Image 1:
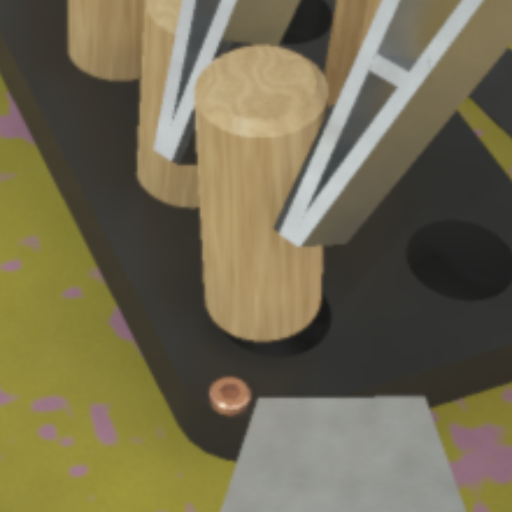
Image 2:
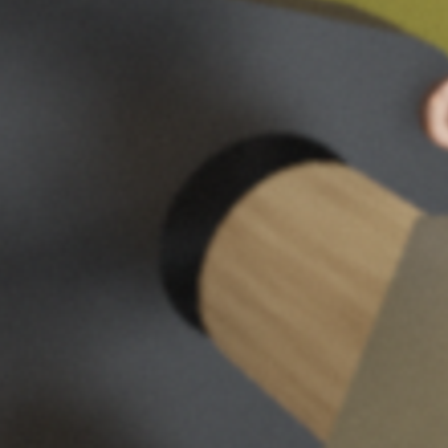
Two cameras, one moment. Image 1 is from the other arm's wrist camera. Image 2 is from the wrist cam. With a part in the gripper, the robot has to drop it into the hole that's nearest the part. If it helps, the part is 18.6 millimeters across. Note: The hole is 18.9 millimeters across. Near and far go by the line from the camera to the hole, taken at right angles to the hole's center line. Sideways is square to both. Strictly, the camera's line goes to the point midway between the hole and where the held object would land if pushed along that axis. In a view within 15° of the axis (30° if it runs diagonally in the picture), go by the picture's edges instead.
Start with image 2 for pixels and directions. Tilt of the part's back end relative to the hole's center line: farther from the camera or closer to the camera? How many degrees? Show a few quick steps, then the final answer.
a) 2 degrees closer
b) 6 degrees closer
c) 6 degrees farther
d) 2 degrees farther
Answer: Tip at (289, 261)
10 mm back along its center line: (354, 310)
If it were straight, that would be at (343, 308)
The difference has a component of 10.1 px farther from the camera
At about 10.24 px/mm, that's 10.1 / 10.24 = 1.0 mm
Its back end leans asin(1.0 / 10) = 6° that way, so its tip points closer to the camera
Answer: c
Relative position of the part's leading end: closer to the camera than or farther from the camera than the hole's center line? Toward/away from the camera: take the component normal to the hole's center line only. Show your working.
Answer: Image 2: tip at (289, 261), hole at (264, 240)
Image 1: tip at (263, 302), hole at (273, 312)
Let g be the gap along the axis, d the offset away from image 2's camera, and s the offset downward in image 2
s ≈ 0.0 mm
In image 2 it looks 2.8 mm out along the axis: 0.54 g + 0.84 d = 2.8
In image 1 it looks 1.3 mm out along the axis: 0.67 g - 0.03 d + 0.74 s = 1.3
Solving: g = 2.0 mm, d = 2.0 mm
Answer: farther
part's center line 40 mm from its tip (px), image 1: (261, 121)
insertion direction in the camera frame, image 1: [-0.09, 0.68, 0.73]
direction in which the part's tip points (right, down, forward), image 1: [0.01, 0.65, 0.76]
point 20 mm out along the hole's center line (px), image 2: (375, 336)
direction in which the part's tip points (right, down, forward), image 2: [-0.57, -0.34, 0.75]
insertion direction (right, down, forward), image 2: [-0.48, -0.32, 0.82]
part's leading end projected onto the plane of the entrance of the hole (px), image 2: (279, 252)
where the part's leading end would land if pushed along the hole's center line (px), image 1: (261, 310)
